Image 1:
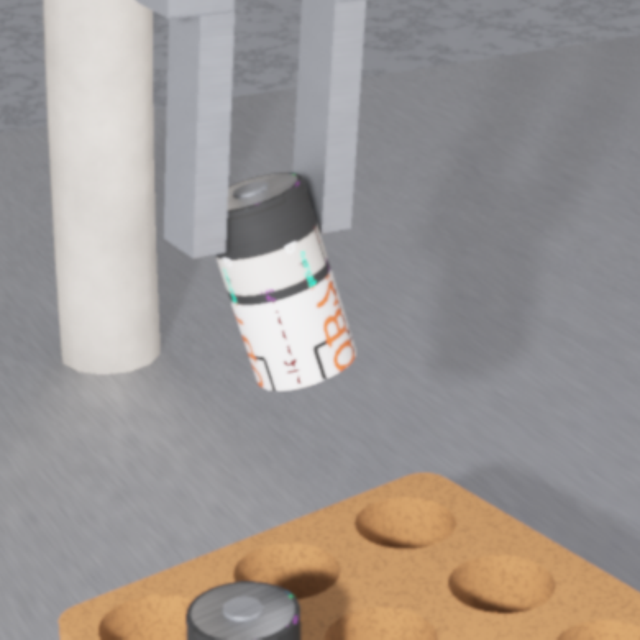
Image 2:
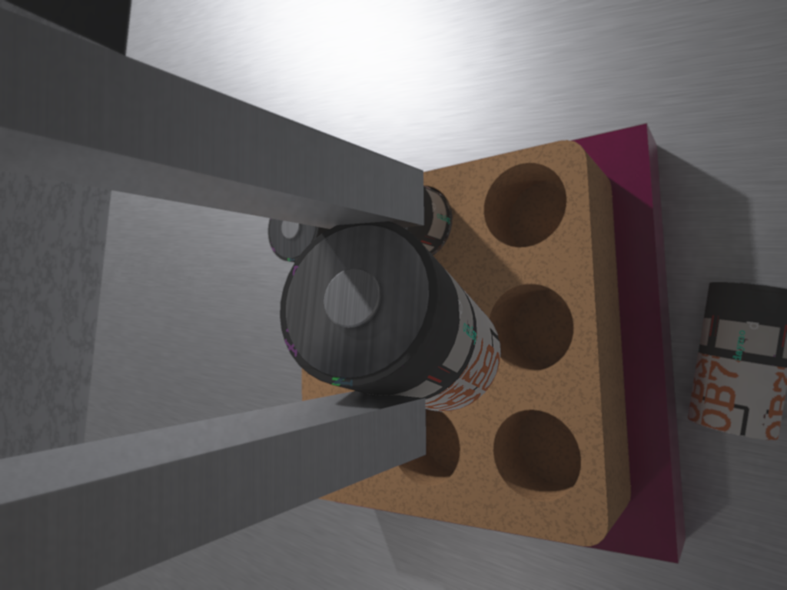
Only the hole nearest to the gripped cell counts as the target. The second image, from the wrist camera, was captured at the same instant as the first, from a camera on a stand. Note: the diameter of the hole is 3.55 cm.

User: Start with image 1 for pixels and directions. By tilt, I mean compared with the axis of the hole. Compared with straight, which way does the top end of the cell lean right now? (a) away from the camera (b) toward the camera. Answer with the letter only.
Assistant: a

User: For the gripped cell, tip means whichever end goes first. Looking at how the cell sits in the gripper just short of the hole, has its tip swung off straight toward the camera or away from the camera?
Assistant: Its tip has swung 4° toward the camera.

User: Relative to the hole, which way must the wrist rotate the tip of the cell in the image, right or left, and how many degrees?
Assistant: Left, 16 degrees

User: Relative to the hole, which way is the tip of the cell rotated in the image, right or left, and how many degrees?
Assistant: Right, 16 degrees

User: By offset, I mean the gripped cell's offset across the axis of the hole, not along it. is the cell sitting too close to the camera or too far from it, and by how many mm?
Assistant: too far from the camera, 4.7 mm

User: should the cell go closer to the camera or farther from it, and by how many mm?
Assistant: closer to the camera, 4.7 mm

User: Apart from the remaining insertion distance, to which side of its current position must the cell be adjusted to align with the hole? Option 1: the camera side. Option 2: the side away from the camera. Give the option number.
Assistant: 1

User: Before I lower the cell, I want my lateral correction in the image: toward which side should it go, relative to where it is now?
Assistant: The left.

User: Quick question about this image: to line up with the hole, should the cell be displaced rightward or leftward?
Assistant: It should be displaced leftward.

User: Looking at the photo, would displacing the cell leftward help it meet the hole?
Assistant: Yes
